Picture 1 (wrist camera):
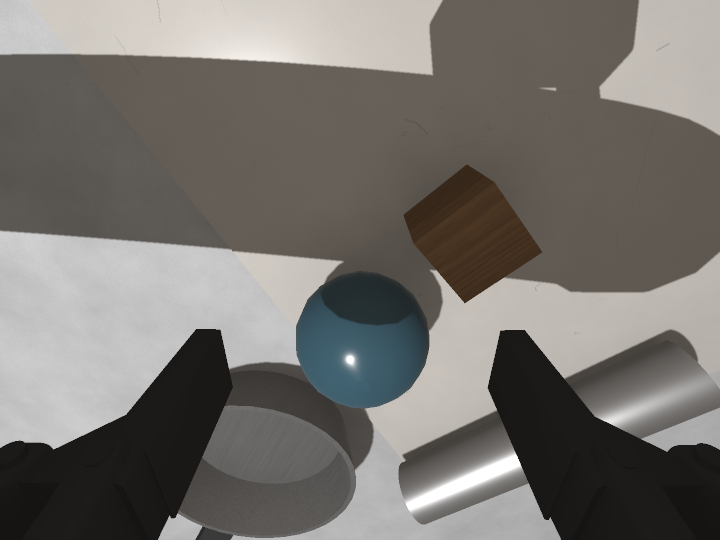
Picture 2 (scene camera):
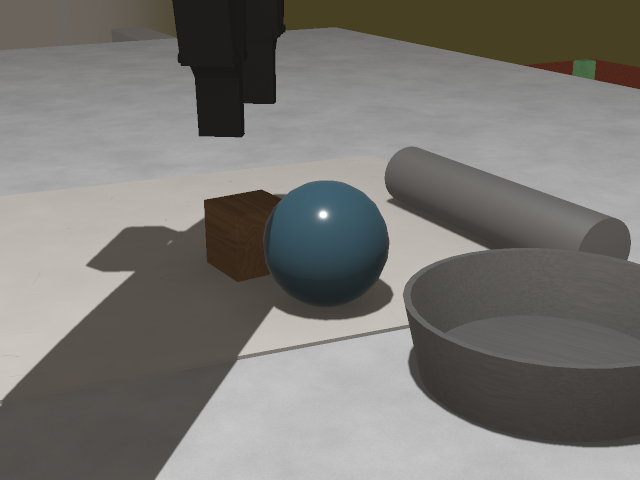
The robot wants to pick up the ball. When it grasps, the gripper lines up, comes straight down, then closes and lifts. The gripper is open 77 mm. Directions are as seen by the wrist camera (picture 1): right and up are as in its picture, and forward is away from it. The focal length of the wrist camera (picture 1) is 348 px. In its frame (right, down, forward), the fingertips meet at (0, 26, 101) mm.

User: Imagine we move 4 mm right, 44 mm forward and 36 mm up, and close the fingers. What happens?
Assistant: The fingers miss it, and close on air.

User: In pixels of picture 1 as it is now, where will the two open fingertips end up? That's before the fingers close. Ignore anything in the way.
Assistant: (276, 246) and (461, 246)

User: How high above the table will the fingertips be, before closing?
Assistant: 48 mm
